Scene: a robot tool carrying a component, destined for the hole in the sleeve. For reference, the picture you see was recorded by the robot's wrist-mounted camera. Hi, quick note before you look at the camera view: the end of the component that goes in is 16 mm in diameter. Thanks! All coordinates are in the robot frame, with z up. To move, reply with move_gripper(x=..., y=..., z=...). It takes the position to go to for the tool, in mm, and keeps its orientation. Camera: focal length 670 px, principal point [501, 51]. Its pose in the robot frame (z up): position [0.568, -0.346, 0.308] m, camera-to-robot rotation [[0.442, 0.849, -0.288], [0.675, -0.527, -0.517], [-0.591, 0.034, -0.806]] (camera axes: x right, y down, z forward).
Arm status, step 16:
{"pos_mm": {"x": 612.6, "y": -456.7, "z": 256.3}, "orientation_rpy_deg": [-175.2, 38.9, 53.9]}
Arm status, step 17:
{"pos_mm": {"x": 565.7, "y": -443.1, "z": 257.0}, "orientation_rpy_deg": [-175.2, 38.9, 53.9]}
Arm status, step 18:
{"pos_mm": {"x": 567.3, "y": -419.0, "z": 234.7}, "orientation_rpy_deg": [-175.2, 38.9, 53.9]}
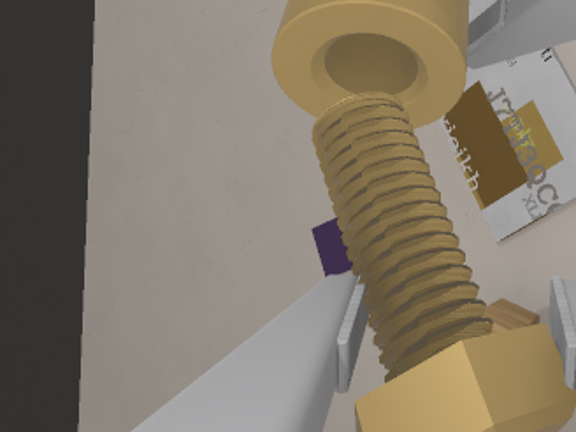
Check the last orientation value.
[-175.2, 38.9, 53.9]

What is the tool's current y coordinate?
-419.0 mm

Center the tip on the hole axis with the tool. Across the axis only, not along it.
move_gripper(x=568.0, y=-419.8, z=233.8)

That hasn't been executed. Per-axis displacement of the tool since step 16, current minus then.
{"x": -45.3, "y": 37.7, "z": -21.6}
